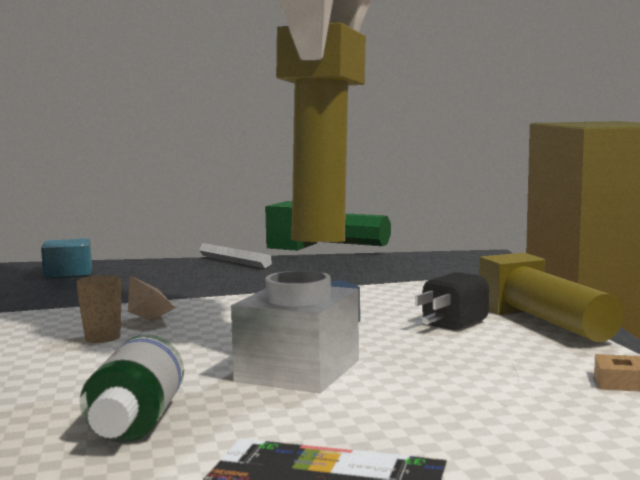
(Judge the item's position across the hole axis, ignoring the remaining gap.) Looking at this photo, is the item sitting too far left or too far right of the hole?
It's sitting too far right.
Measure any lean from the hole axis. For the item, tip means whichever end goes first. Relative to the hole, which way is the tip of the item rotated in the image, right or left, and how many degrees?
Left, 2 degrees
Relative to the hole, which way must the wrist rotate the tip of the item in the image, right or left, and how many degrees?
Right, 2 degrees
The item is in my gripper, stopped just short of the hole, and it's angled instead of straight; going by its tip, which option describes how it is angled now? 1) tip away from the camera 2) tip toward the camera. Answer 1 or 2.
2
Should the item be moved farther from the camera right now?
No
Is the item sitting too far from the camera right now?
Yes
